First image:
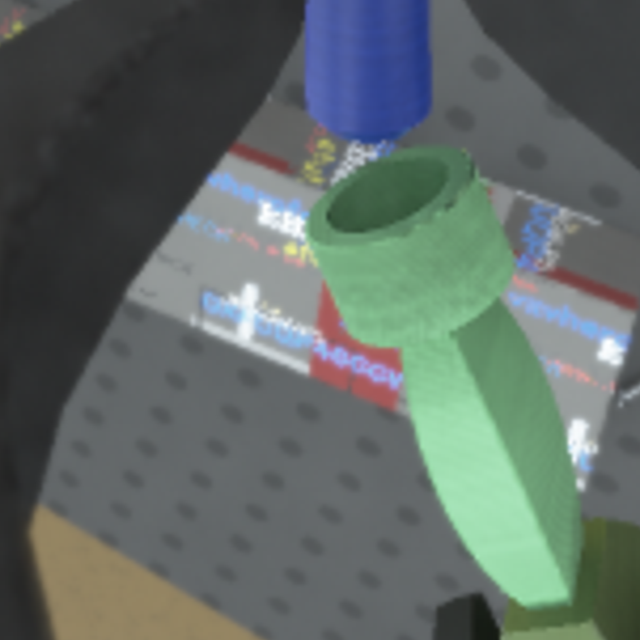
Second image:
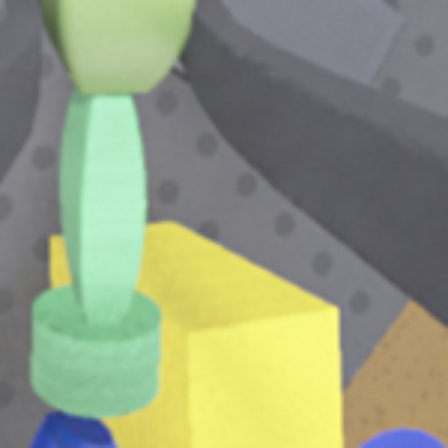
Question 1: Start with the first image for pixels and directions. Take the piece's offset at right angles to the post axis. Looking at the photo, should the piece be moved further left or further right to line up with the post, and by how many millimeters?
Further left, 1.3 mm
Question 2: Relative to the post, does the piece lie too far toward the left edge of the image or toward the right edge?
It lies too far toward the right edge.
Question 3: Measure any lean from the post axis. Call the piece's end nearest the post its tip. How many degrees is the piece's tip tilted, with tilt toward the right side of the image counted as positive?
-22°
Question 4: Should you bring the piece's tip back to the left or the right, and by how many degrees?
The right, 22°
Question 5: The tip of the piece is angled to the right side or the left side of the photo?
It is angled to the left side.
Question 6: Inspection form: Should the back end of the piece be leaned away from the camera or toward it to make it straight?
The back end should be leaned 2° away from the camera.
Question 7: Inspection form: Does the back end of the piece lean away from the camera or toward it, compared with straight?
The back end leans 2° toward the camera.
